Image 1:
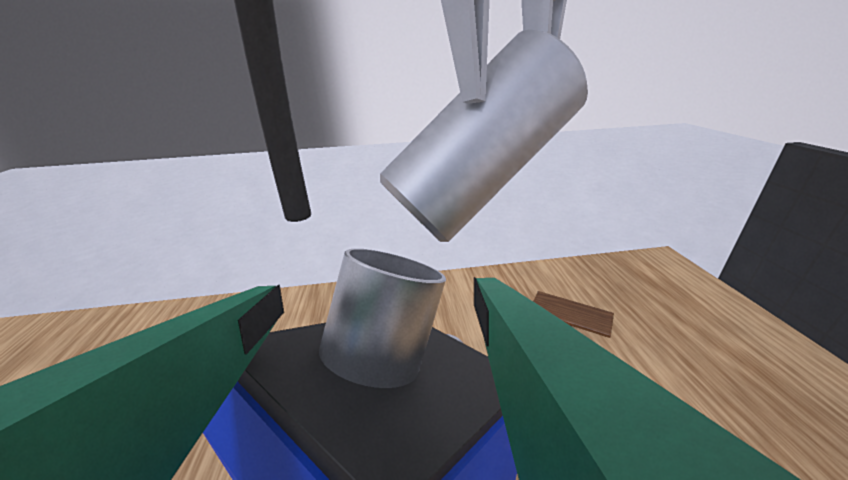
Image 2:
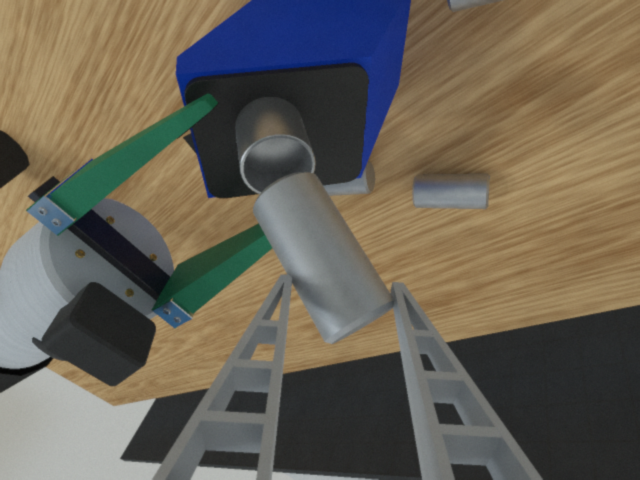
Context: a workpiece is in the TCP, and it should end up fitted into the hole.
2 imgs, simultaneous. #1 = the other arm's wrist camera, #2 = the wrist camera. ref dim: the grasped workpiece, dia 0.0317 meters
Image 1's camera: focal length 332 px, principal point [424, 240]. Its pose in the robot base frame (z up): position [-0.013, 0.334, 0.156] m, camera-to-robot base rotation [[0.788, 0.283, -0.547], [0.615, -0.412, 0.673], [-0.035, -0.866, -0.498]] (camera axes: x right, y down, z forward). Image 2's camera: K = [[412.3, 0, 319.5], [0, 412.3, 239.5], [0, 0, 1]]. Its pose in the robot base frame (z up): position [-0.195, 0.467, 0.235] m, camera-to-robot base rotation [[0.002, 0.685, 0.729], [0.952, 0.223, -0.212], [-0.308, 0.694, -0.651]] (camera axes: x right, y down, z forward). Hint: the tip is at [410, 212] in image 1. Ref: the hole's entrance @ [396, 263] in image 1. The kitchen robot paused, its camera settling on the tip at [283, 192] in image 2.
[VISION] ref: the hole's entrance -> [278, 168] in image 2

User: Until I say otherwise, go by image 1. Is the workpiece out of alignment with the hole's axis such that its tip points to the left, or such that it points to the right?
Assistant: Left
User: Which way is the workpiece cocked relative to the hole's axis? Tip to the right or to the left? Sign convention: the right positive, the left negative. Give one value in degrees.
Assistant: -29
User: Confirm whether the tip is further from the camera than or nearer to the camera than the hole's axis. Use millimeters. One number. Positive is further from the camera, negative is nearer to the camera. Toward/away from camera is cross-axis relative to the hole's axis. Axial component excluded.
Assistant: 0.0
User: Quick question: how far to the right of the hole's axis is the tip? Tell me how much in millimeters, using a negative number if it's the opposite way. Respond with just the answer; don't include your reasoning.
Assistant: -0.1
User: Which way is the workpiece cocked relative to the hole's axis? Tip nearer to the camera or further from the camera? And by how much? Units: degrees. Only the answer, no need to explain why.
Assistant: 2° nearer
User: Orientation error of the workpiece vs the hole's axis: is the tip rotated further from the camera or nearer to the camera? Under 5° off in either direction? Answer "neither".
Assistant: neither
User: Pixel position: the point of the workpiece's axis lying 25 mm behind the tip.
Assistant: [463, 158]
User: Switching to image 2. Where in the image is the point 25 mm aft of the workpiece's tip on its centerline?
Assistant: [312, 240]
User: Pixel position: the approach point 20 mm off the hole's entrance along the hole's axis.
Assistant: [284, 195]
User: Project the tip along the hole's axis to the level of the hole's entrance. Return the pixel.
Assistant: [278, 168]
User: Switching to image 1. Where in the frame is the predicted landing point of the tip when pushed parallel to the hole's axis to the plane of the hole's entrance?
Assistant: [396, 263]
